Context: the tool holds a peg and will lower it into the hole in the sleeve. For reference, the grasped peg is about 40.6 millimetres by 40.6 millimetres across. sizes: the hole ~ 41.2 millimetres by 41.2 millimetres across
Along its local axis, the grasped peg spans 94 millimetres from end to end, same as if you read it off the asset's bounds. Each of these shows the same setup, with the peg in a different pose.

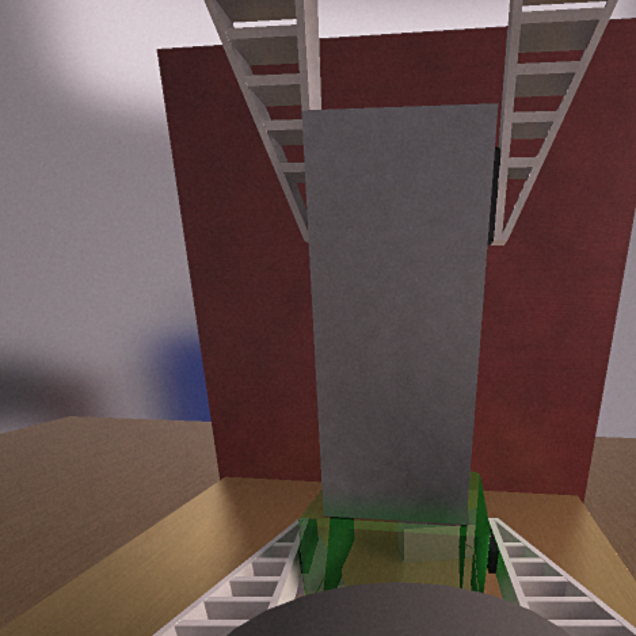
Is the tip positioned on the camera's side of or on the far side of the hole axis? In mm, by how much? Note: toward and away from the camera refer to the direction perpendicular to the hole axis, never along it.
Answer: 0 mm

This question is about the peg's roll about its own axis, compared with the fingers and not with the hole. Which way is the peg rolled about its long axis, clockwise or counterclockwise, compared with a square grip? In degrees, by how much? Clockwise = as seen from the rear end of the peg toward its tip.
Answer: 0°

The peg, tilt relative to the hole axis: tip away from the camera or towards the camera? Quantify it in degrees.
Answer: 0°
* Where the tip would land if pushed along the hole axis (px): (401, 494)

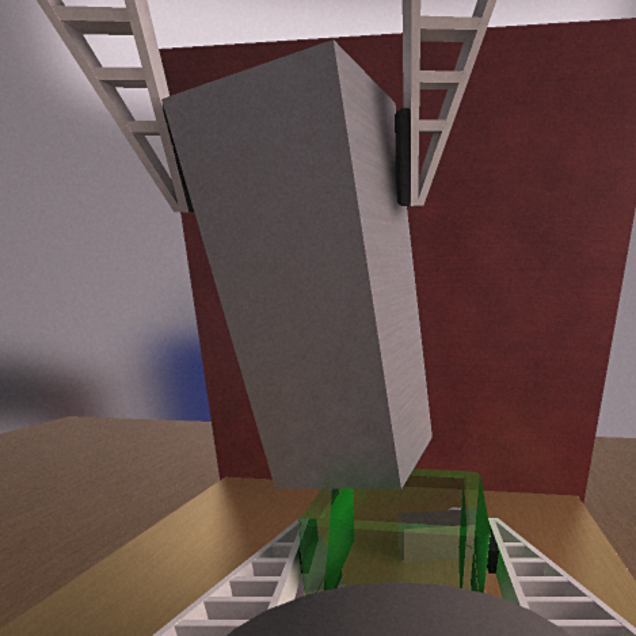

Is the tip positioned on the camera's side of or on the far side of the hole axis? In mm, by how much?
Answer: Far side, 7 mm

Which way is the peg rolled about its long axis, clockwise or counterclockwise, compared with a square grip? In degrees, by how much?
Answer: Clockwise, 26°

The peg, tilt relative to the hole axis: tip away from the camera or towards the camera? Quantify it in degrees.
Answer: Away, 4°
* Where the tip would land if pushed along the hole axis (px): (360, 486)

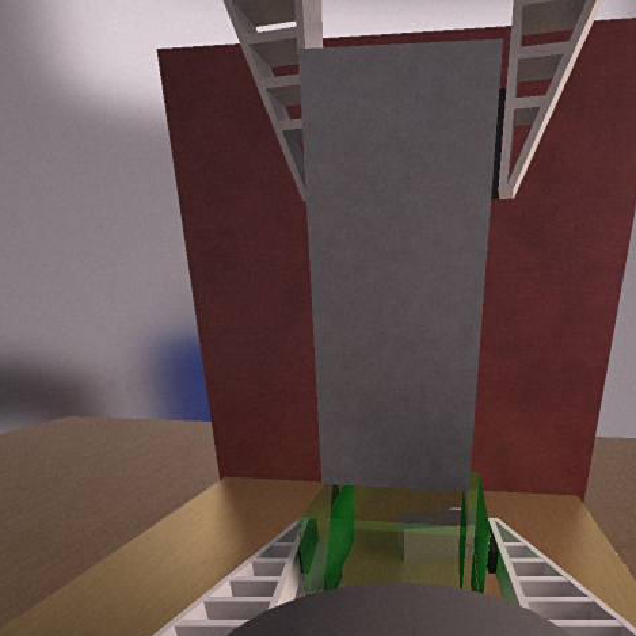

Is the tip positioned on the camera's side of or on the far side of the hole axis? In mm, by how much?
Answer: 0 mm

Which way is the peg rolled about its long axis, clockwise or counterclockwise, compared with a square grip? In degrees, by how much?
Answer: Counterclockwise, 8°

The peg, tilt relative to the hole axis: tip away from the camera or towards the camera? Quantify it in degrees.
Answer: 0°
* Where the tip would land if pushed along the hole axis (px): (401, 494)

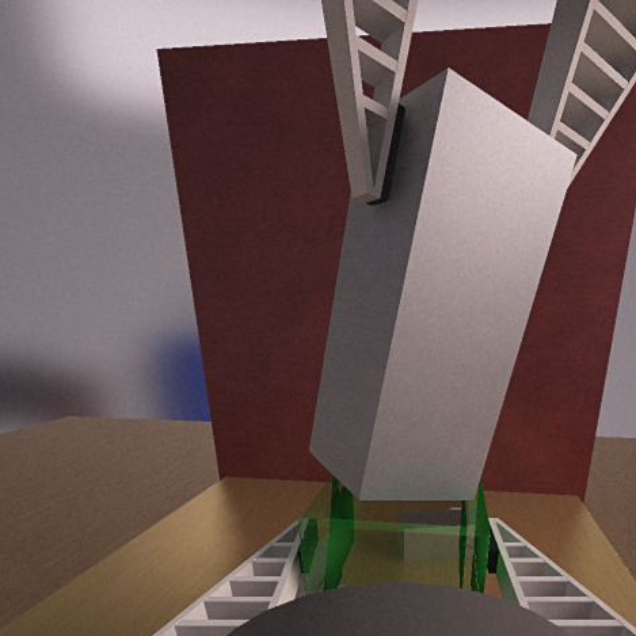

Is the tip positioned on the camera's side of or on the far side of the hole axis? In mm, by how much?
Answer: Far side, 3 mm

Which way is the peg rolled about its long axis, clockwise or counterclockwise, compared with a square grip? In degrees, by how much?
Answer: 0°

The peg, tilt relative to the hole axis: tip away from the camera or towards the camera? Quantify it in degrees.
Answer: Towards, 2°
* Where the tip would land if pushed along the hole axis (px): (388, 490)

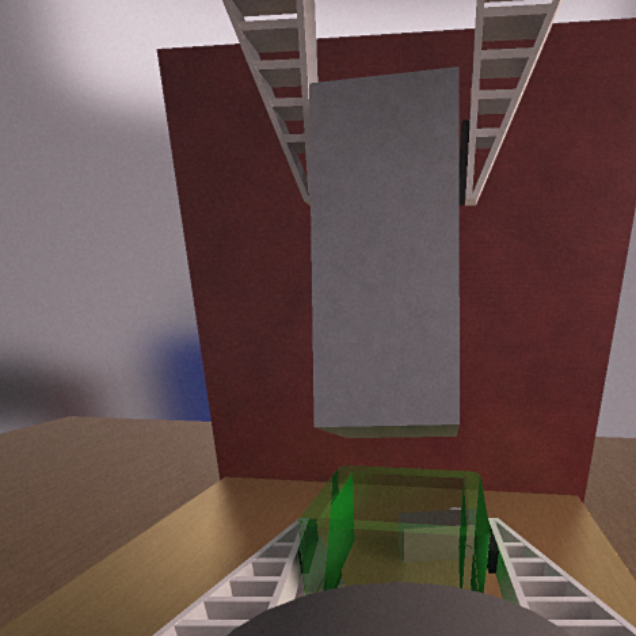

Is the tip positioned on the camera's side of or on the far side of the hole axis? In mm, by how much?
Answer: Far side, 6 mm

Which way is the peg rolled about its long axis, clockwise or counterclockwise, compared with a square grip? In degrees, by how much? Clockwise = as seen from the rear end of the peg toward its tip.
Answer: Clockwise, 1°

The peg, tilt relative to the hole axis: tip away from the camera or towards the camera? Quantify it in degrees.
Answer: Towards, 19°
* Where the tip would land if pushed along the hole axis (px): (393, 487)
